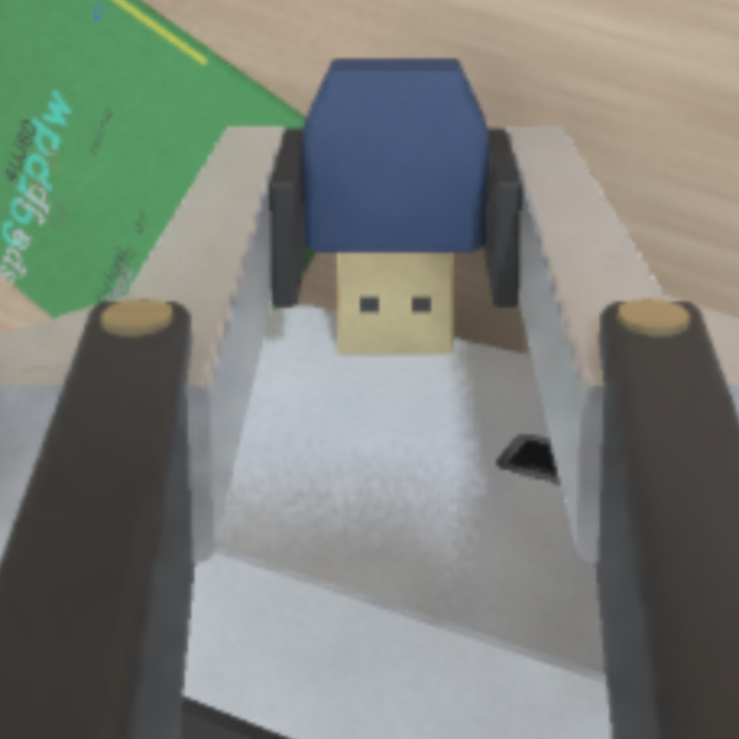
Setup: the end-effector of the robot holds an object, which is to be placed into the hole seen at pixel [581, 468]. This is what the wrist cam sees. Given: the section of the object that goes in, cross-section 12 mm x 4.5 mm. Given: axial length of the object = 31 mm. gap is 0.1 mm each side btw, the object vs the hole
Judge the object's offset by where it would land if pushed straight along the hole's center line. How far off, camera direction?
22 mm too far from the camera.
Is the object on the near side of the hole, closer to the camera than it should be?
No
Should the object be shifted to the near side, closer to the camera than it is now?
Yes
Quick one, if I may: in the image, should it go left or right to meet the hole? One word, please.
right
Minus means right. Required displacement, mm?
-18 mm
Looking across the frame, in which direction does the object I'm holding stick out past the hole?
To the left.
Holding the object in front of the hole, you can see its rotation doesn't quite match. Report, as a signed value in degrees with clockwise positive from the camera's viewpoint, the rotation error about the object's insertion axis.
-27 degrees
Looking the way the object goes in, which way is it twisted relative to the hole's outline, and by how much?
Counterclockwise, 27°
